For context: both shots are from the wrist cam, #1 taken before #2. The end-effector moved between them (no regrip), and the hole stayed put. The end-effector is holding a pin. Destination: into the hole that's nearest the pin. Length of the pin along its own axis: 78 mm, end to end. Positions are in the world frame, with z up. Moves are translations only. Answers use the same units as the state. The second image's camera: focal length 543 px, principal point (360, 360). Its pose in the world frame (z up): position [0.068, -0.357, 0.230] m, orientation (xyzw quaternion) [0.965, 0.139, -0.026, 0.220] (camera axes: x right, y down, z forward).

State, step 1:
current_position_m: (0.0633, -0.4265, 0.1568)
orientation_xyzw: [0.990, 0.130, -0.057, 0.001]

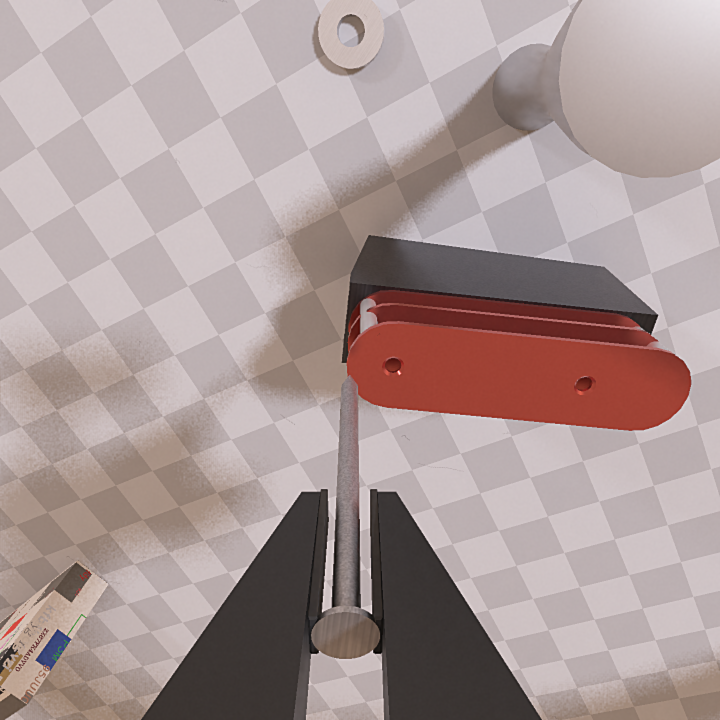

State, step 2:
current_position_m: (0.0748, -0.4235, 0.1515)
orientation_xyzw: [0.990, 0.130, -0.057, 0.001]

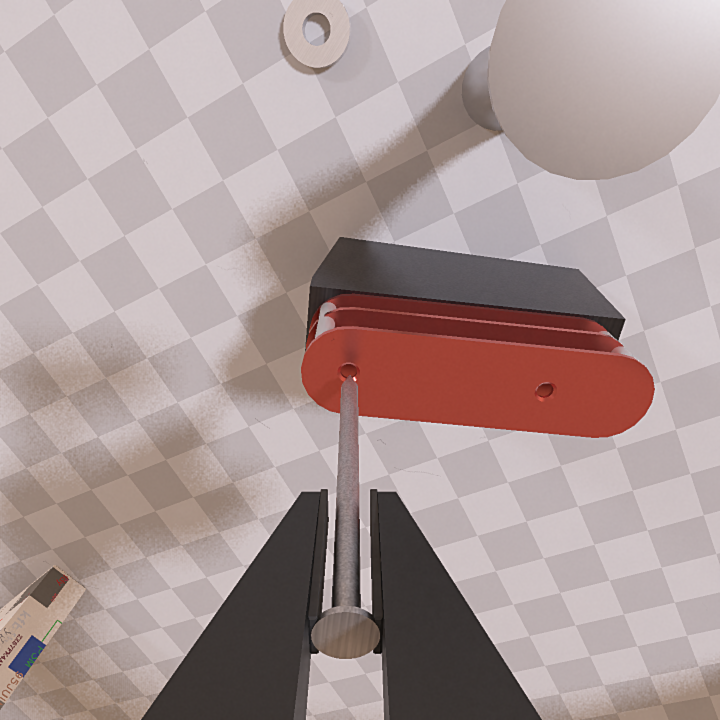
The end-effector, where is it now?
(0.0748, -0.4235, 0.1515)
